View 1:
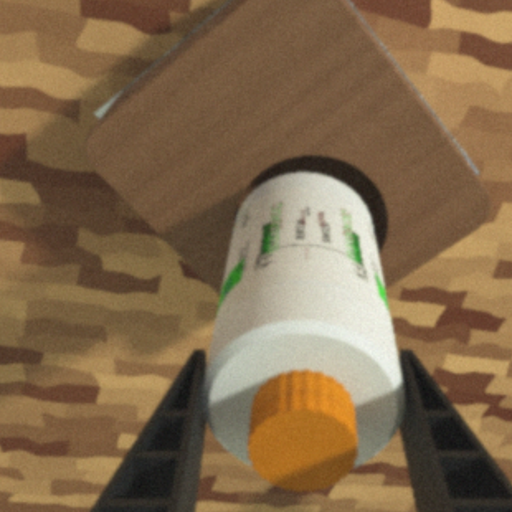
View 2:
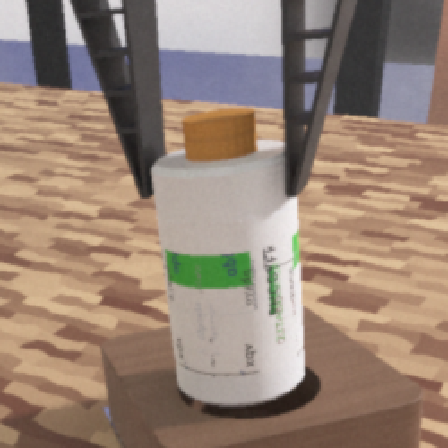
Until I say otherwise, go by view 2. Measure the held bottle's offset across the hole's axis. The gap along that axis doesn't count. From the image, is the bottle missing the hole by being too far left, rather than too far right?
Yes
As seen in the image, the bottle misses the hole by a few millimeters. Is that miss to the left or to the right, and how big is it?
To the left, 3.0 mm
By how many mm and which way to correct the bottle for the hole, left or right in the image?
3.0 mm right
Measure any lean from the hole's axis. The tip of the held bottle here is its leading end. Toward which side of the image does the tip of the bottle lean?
Right
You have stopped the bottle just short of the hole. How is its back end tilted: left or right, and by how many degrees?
Left, 2°
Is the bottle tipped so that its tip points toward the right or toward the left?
Its tip points toward the right.
